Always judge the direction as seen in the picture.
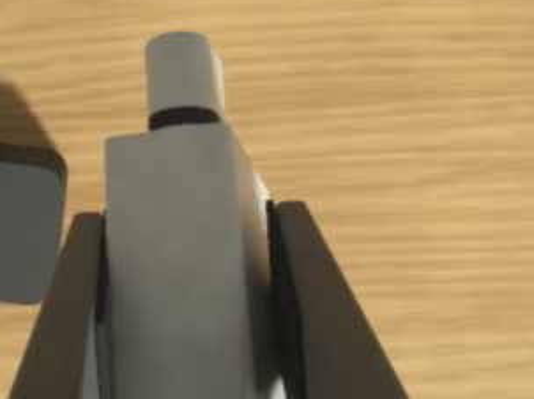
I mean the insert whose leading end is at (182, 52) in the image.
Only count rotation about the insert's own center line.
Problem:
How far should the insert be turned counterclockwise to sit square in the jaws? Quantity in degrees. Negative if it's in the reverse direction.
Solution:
-11
